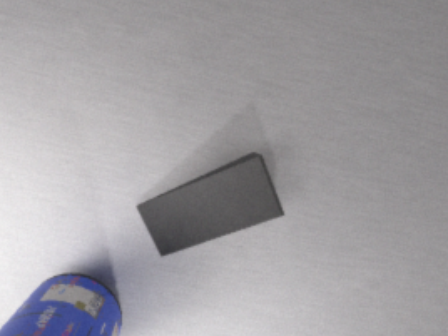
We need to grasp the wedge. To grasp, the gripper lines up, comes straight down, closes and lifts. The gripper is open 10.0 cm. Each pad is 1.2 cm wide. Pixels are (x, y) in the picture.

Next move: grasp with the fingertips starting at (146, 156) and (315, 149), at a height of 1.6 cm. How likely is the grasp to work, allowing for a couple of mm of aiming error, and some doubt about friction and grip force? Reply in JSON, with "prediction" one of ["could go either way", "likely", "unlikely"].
{"prediction": "unlikely"}
